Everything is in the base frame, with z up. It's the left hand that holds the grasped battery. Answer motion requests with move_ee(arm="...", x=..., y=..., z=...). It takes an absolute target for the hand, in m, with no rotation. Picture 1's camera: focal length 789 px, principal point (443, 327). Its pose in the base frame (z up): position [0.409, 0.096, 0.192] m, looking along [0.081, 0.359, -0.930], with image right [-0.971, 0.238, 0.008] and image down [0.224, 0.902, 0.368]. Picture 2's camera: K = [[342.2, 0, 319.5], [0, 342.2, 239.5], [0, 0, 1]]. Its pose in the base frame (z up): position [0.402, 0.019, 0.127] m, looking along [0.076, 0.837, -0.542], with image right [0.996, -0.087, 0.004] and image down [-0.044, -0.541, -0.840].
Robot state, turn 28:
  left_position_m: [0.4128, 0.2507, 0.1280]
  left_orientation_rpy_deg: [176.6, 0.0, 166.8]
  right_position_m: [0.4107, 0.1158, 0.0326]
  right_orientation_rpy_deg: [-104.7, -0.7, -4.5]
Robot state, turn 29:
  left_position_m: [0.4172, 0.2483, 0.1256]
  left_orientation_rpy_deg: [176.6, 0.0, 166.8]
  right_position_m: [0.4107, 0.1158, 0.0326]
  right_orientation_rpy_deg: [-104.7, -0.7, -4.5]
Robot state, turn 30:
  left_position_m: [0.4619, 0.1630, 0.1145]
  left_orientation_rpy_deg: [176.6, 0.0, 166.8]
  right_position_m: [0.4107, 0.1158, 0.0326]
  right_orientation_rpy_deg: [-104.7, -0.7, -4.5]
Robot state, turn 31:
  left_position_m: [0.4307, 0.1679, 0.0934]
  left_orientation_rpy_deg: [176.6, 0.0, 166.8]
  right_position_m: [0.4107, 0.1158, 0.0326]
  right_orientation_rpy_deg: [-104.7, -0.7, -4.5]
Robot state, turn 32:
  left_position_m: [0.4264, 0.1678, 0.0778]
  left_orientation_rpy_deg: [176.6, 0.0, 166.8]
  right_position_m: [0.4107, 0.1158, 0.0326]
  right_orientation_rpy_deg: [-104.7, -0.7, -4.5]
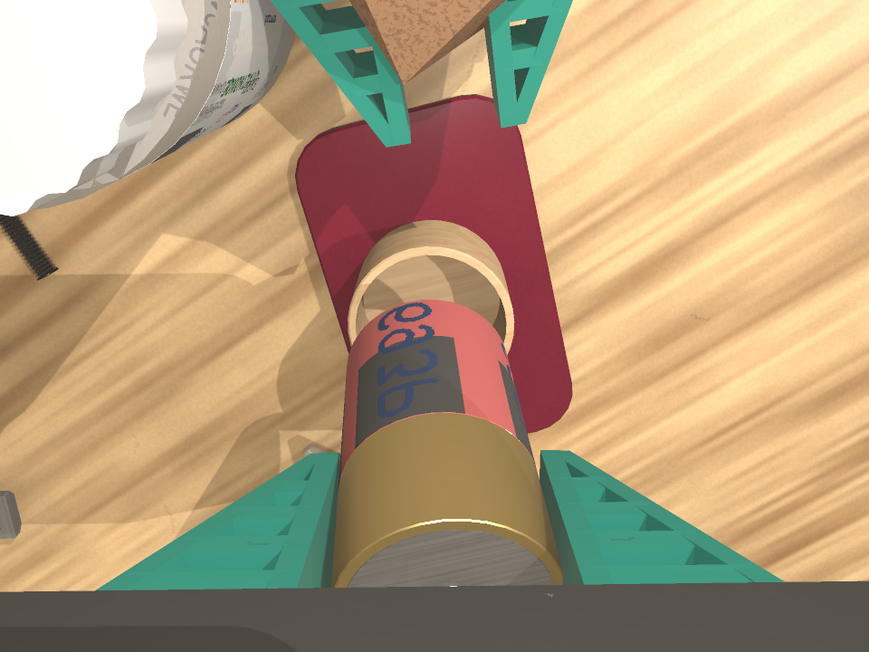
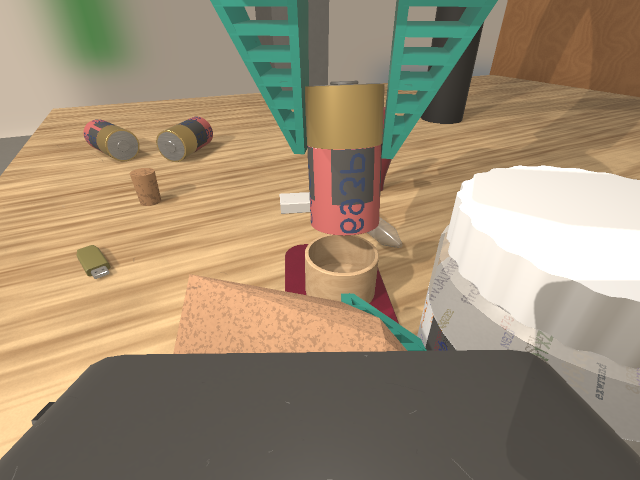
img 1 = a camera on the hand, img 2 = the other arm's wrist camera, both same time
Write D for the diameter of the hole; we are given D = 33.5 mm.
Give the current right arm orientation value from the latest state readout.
[-104.7, -0.7, -4.5]
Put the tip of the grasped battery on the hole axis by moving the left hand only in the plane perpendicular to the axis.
move_ee(arm="left", x=0.4251, y=0.1649, z=0.0778)
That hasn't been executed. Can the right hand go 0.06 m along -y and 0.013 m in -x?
move_ee(arm="right", x=0.3977, y=0.0558, z=0.0326)
